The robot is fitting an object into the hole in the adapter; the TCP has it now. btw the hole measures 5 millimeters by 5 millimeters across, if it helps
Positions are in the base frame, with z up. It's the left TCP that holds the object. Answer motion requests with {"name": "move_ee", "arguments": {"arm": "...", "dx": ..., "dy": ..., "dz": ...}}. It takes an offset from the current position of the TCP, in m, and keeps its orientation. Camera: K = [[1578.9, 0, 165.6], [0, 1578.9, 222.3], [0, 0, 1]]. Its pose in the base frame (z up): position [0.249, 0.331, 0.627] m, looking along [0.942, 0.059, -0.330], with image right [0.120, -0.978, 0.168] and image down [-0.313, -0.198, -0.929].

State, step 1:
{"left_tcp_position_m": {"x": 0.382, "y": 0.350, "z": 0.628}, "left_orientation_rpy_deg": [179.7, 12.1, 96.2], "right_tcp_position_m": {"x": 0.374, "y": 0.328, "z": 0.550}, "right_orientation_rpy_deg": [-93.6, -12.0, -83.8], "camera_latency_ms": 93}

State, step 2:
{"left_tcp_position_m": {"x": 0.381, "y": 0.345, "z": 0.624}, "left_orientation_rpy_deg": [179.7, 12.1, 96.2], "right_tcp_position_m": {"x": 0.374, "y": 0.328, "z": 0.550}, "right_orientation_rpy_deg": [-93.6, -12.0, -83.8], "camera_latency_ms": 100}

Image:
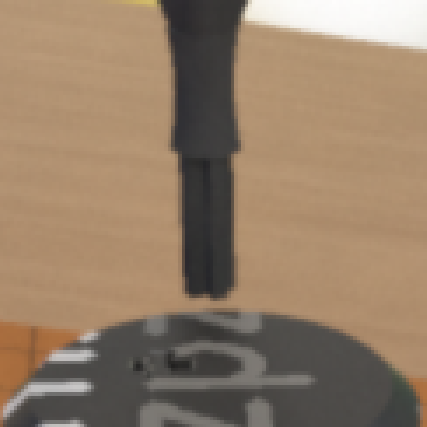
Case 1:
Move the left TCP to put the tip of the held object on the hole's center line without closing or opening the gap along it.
{"name": "move_ee", "arguments": {"arm": "left", "dx": -0.015, "dy": 0.002, "dz": -0.001}}
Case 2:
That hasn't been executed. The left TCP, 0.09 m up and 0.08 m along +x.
{"name": "move_ee", "arguments": {"arm": "left", "dx": 0.080, "dy": 0.000, "dz": 0.090}}
